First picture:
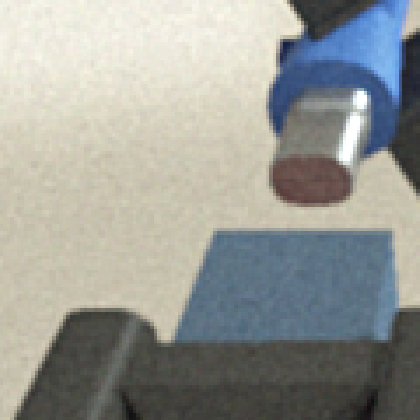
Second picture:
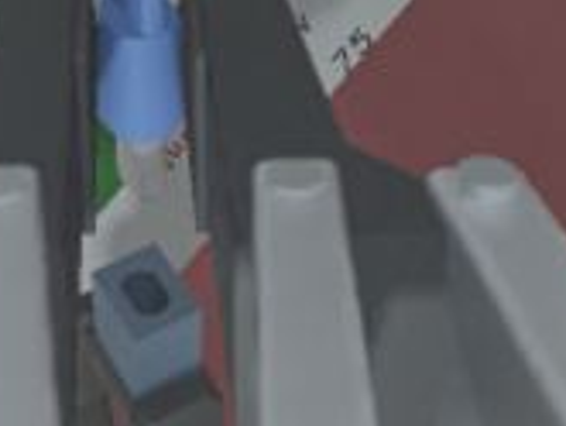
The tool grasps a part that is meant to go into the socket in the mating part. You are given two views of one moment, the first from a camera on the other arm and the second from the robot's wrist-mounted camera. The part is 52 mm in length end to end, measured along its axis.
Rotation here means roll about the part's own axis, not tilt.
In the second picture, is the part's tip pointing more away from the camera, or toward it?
away
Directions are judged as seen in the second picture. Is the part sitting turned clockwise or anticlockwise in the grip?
anticlockwise
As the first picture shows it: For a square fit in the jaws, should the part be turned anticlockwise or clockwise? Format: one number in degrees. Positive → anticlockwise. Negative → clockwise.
28
